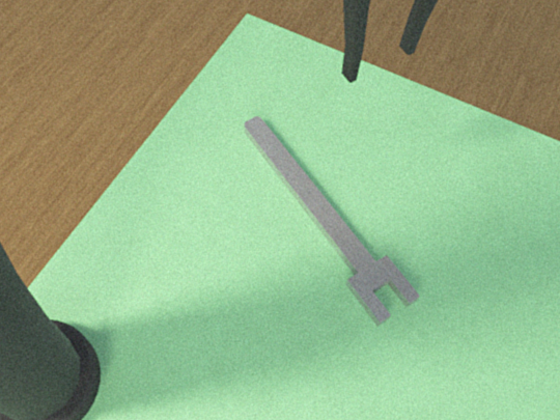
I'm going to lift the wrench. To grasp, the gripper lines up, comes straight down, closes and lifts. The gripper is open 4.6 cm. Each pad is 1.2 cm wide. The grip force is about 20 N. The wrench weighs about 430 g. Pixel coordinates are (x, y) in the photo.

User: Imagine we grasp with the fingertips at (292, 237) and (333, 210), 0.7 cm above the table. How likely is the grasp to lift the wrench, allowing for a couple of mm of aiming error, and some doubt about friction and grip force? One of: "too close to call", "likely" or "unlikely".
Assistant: too close to call
